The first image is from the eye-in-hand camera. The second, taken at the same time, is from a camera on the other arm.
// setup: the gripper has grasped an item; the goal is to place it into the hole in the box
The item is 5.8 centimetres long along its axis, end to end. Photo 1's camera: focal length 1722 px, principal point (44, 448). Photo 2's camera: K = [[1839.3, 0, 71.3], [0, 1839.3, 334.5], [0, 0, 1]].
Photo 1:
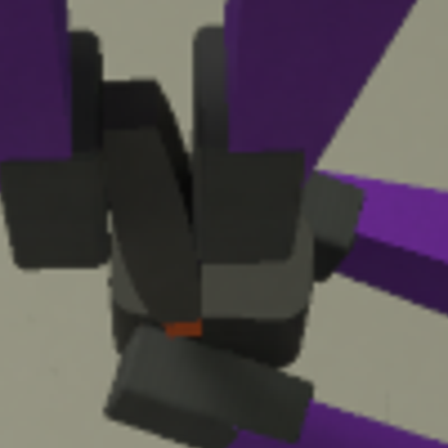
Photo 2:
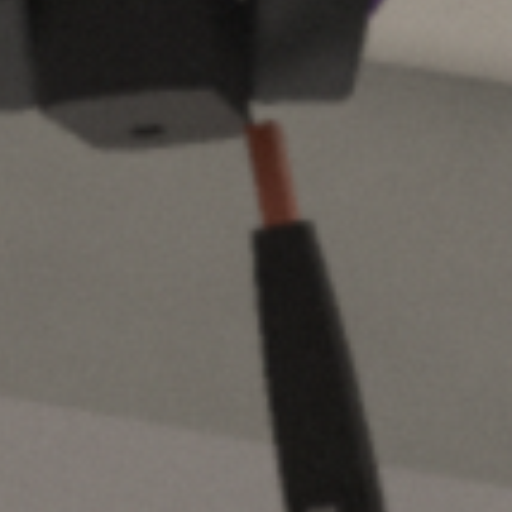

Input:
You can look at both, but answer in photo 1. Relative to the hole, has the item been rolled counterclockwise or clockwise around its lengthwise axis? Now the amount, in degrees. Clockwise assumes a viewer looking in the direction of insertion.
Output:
Can't tell exactly from this view: somewhere between 1° clockwise and 30° counterclockwise. A closer look or another angle would help.
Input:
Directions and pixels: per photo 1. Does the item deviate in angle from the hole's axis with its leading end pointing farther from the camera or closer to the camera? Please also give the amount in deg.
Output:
Farther, 5°
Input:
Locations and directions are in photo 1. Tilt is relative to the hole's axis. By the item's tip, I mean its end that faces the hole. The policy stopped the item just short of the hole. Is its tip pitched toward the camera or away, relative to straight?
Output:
Its tip is pitched away from the camera.
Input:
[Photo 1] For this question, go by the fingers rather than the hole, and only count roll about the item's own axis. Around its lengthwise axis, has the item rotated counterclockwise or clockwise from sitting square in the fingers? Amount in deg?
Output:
Hard to tell from this view: probably between 20° clockwise and 12° counterclockwise. I'd look again from closer, or from another side.
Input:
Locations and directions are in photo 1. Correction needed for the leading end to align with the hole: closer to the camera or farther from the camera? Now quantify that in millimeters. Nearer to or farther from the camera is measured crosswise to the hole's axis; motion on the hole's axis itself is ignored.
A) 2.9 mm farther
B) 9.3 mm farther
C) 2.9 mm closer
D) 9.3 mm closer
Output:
B
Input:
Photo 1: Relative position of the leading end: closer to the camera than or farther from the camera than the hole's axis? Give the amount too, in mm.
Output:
Closer, 9.3 mm
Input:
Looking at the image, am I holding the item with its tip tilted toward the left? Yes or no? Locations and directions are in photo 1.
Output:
No
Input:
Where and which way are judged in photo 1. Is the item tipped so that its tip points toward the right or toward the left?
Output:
Its tip points toward the right.
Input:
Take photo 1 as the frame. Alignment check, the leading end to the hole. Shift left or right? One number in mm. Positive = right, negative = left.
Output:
-0.3
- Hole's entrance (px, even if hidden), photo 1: (183, 250)
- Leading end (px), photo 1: (184, 326)
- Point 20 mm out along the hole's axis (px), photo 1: (185, 165)
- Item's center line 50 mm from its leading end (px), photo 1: (139, 146)
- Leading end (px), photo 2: (262, 124)
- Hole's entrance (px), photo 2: (147, 131)
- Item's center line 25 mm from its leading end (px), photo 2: (322, 439)
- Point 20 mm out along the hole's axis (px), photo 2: (166, 381)
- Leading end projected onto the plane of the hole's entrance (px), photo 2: (262, 116)
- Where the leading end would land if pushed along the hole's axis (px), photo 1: (184, 329)
